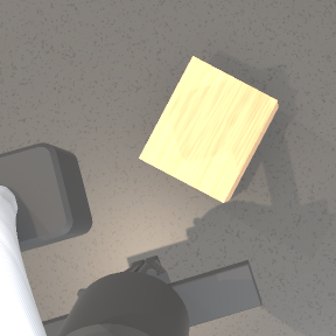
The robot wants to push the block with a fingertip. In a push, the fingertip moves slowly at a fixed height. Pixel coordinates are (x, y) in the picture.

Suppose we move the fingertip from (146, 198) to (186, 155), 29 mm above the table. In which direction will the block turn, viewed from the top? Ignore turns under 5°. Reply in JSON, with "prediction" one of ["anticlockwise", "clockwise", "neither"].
{"prediction": "neither"}
